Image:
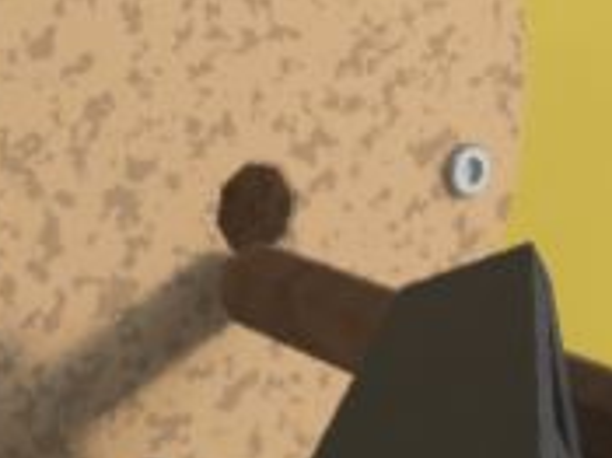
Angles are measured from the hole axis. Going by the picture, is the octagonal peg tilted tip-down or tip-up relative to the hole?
tip-up
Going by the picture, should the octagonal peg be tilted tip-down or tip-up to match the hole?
tip-down
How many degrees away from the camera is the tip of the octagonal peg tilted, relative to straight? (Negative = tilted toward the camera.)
9°
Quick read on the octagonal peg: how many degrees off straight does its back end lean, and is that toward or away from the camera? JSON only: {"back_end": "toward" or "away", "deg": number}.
{"back_end": "toward", "deg": 9}
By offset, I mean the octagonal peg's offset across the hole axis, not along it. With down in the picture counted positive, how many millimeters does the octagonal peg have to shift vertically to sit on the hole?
-7 mm
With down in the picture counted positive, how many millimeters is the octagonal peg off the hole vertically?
7 mm
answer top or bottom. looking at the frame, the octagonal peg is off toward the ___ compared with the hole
bottom
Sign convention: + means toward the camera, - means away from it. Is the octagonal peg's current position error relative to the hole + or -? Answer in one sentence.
The error is +.
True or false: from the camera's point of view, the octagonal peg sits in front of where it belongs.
True
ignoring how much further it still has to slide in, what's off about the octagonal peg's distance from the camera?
it's too close
